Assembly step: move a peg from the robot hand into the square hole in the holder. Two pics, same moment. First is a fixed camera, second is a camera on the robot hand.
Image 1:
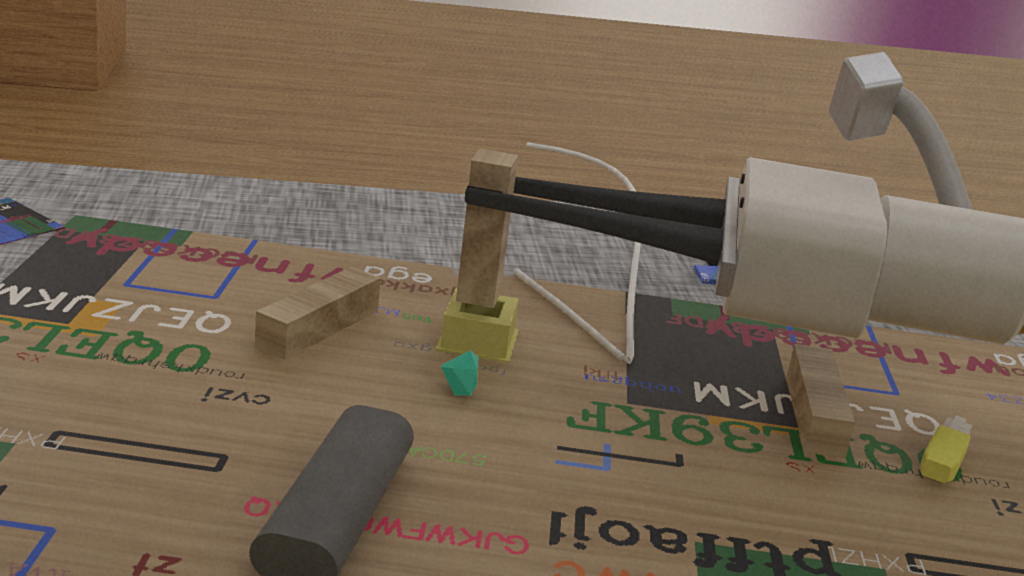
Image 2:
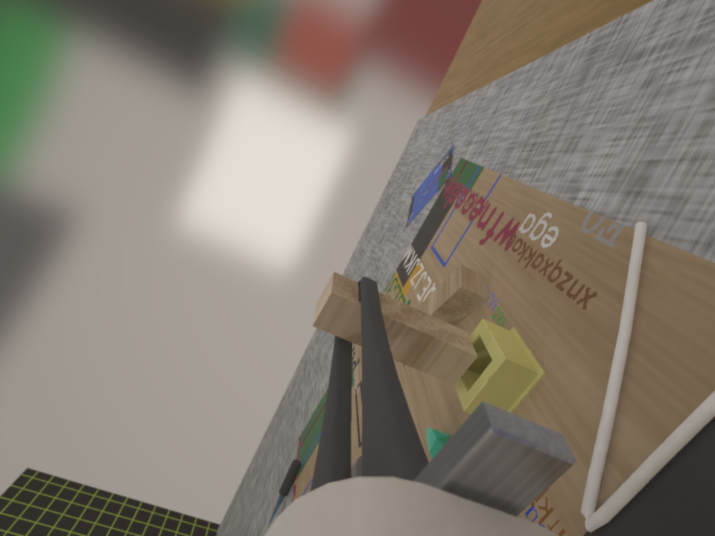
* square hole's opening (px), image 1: (482, 306)
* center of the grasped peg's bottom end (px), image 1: (478, 297)
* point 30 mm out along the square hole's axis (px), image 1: (488, 250)
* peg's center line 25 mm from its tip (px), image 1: (483, 250)
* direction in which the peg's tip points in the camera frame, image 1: [-0.12, 0.90, 0.41]
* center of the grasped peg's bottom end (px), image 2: (461, 357)
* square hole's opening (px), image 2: (473, 362)
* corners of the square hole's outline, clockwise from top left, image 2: (478, 335), (491, 360), (467, 391), (457, 364)
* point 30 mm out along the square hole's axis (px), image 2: (419, 339)
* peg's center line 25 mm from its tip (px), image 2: (416, 338)
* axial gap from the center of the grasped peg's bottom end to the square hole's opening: 5 mm
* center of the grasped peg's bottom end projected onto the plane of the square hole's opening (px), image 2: (470, 361)
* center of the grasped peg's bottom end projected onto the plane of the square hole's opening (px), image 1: (477, 306)
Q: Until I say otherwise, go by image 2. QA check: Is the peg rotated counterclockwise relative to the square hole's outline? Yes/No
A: No
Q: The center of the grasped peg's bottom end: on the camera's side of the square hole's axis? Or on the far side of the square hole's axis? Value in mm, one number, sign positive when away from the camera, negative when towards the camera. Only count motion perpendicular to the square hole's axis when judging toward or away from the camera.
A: 3
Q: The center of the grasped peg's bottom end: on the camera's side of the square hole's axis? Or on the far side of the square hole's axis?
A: far side
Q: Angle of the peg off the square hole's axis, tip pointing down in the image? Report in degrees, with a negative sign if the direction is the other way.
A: 0
